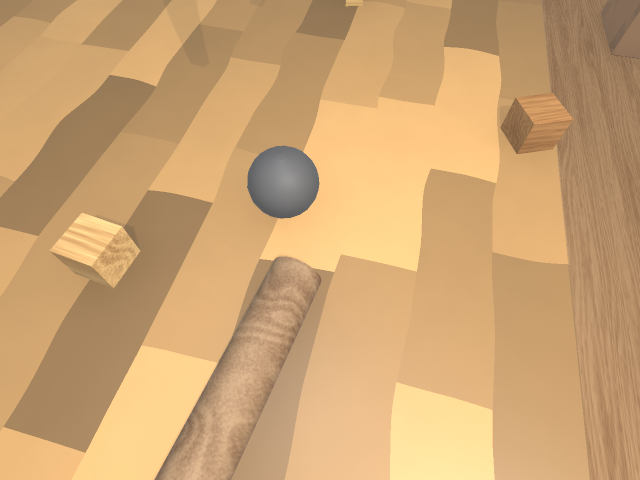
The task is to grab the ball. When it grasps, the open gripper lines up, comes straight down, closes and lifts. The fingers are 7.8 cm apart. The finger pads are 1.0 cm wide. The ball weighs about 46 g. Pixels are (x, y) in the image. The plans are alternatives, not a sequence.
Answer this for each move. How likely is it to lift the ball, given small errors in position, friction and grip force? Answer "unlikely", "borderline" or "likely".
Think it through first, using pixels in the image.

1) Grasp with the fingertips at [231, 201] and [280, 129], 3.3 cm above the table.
Way in: clear.
The fingers overlap it by 1.3 cm from their tips.
They meet a corner or a slope.
That's too steep for friction to hold.
Answer: unlikely

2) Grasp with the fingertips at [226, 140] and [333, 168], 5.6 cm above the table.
Way in: clear.
Between the pads: nothing. They close 0.3 cm short of it.
Answer: unlikely

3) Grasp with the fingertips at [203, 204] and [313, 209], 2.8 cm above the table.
Way in: clear.
The fingers overlap it by 1.6 cm from their tips.
They only catch its edge, so the first finger pushes it aside.
Answer: unlikely

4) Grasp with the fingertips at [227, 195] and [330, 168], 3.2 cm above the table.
Way in: clear.
The fingers overlap it by 2.1 cm from their tips.
Width at the pads: 5.0 cm
Once gripped, the pads press on it about 10° from head-on.
Weight: about 46 g
Center of mass: [283, 182], 0.3 cm horizontally from the middle of where it's gripped
The pads can hold that.
Answer: likely

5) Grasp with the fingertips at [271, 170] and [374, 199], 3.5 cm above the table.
Way in: a finger hits the ball at [268, 155].
Answer: unlikely

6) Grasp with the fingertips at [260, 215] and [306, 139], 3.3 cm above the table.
Way in: clear.
The fingers overlap it by 2.0 cm from their tips.
Width at the pads: 5.0 cm
Once gripped, the pads press on it about 10° from head-on.
Weight: about 46 g
Center of mass: [283, 182], 0.1 cm horizontally from the middle of where it's gripped
The pads can hold that.
Answer: likely
